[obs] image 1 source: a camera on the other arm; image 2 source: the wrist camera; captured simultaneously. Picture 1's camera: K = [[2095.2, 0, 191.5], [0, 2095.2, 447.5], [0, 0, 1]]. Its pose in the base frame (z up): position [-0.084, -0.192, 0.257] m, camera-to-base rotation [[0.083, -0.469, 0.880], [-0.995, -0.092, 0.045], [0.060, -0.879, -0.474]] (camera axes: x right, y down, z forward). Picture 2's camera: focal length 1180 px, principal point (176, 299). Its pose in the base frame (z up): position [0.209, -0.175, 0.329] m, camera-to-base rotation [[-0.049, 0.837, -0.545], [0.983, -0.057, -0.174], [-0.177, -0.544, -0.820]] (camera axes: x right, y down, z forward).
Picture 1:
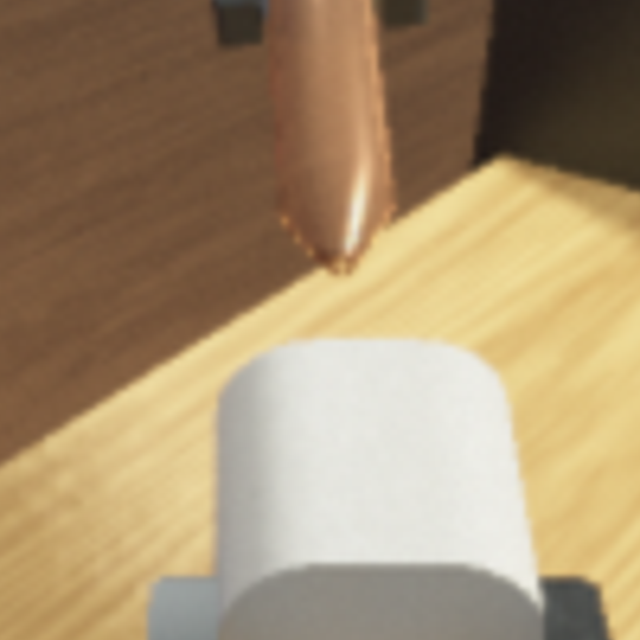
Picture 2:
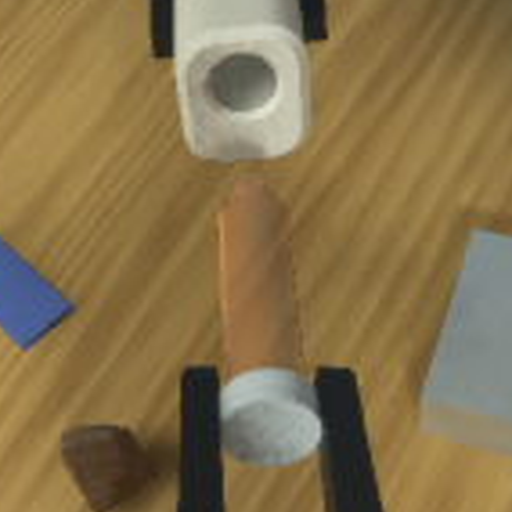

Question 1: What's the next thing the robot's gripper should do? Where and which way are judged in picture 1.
Shift the held component 2 mm to the near side. Then guide it straight in.
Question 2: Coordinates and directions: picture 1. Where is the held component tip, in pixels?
(341, 266)
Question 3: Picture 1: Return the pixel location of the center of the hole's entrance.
(355, 431)
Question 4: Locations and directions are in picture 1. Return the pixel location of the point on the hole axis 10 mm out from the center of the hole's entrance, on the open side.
(348, 352)
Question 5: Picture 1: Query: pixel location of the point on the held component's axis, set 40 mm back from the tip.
(322, 31)
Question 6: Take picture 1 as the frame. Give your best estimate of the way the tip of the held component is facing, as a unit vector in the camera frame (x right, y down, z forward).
[0.00, 0.67, -0.74]
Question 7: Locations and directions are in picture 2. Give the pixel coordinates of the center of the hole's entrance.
(243, 87)
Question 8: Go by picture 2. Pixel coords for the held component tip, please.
(250, 181)
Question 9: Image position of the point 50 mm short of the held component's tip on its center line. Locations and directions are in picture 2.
(269, 416)
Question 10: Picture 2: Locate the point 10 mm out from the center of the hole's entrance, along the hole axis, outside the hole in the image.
(246, 120)
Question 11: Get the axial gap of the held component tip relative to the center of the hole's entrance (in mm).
24 mm
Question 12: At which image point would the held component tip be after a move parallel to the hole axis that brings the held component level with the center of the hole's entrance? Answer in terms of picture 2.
(243, 96)
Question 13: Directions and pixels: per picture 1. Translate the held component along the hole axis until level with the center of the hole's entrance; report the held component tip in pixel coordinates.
(357, 449)
